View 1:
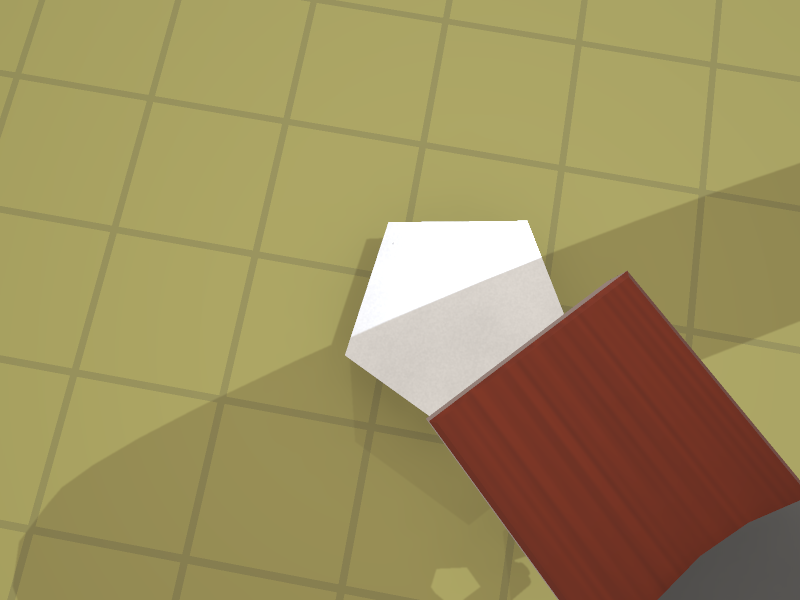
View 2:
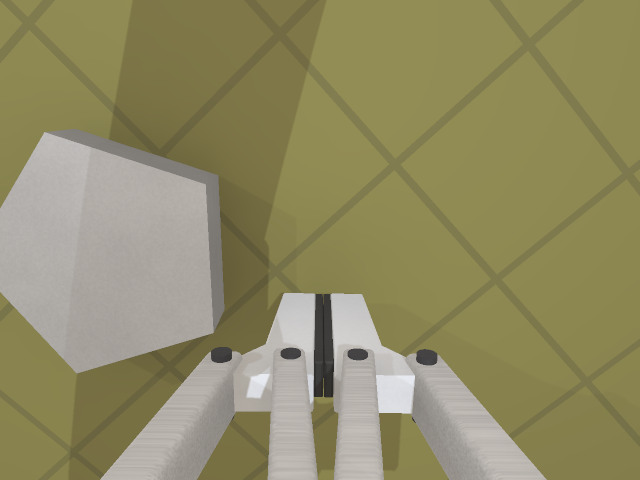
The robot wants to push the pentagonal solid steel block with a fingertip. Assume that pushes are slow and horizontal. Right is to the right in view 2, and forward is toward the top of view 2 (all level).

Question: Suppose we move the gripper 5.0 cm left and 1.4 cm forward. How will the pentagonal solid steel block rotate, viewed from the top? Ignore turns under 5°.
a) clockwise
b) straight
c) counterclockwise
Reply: b

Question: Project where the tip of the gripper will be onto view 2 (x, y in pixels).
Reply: (153, 263)

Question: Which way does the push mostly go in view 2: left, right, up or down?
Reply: left

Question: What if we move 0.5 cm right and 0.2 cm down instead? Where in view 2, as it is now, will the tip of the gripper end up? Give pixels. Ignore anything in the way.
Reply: (337, 305)

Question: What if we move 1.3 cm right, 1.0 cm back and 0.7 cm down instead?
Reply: (363, 326)
